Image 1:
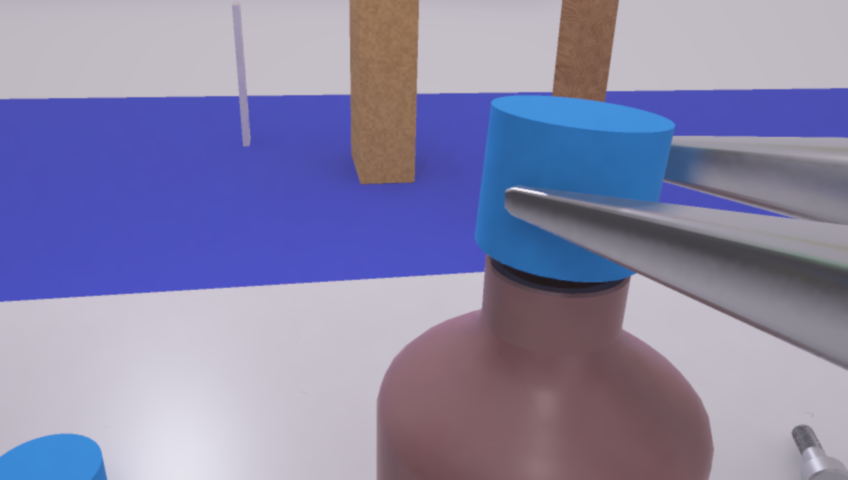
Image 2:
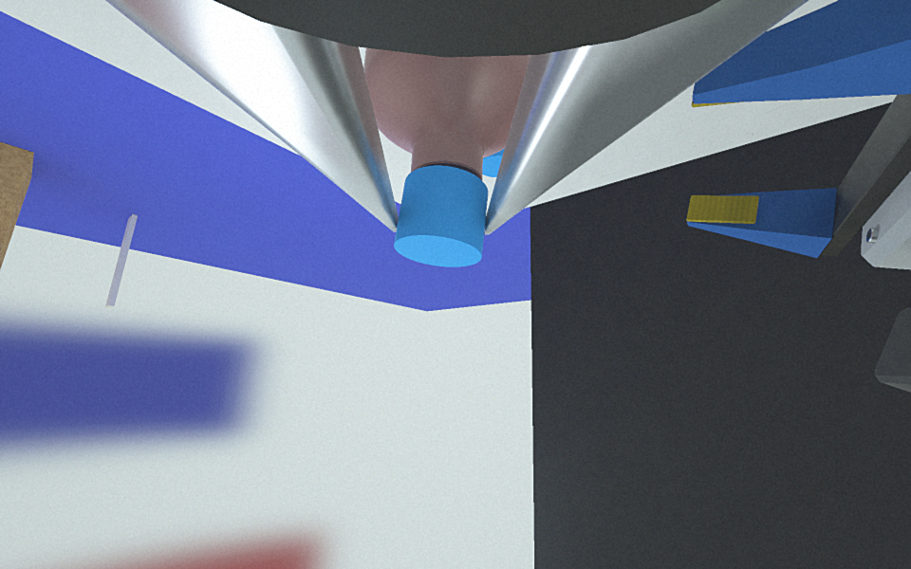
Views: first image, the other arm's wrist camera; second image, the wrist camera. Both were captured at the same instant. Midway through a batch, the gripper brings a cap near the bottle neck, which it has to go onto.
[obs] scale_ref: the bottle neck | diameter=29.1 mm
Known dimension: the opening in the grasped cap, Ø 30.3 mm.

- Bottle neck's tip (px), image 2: (446, 182)
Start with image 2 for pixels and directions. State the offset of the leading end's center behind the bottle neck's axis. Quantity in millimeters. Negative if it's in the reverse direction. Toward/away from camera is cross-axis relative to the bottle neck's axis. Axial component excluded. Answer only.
0.1
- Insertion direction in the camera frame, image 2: [0.04, -0.97, 0.23]
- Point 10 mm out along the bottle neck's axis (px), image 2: (445, 205)
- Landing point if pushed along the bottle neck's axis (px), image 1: (556, 260)
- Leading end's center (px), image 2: (446, 189)
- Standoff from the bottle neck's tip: 3.0 mm
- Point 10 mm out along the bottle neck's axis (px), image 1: (563, 214)
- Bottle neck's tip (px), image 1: (557, 260)
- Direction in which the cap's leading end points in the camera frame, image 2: [0.12, -0.96, 0.26]
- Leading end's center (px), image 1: (558, 247)
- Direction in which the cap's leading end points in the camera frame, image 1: [-0.09, 0.93, 0.36]
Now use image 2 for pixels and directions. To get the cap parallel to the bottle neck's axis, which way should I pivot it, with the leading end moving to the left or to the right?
Left
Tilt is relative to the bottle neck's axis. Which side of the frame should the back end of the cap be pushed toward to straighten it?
Right
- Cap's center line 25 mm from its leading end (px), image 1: (579, 123)
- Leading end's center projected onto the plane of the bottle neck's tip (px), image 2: (446, 182)
